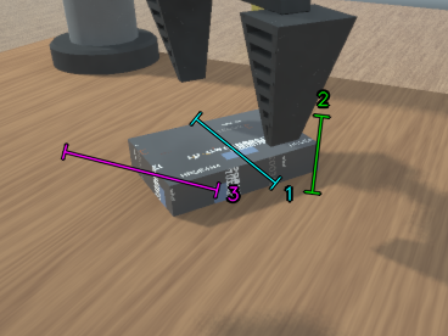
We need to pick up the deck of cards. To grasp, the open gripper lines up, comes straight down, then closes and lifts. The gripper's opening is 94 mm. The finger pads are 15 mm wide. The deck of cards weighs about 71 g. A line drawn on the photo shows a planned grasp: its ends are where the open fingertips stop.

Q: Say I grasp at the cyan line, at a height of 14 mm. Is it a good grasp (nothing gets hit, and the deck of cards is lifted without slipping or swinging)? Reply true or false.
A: true
